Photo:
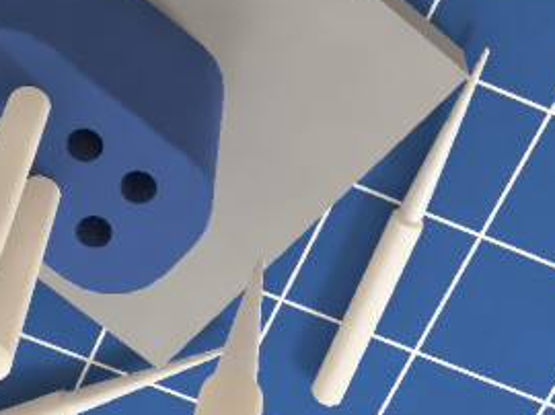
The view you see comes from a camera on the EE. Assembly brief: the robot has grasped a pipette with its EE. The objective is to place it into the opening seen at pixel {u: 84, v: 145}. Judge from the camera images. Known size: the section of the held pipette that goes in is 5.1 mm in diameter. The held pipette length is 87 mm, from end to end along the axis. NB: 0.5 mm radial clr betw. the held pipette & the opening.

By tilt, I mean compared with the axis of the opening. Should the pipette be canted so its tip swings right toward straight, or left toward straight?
Left
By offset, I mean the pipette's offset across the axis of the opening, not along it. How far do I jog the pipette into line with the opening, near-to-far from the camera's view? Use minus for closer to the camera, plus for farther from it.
+14 mm
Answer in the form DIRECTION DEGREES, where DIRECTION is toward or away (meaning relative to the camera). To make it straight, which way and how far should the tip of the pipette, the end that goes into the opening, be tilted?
toward 10.8
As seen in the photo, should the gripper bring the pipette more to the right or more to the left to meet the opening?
It should bring it more to the left.
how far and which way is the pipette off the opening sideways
28 mm right
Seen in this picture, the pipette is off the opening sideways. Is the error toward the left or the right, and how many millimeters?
Toward the right, 28 mm
